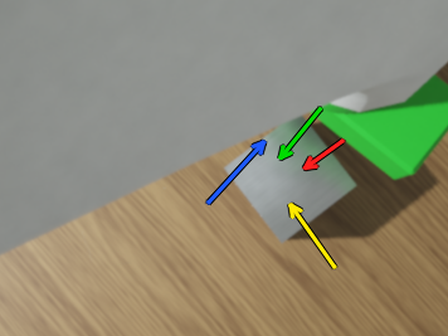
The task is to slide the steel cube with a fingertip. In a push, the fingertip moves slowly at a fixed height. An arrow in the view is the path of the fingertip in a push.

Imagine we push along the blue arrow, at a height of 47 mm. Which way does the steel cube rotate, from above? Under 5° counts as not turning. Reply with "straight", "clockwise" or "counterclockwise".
clockwise
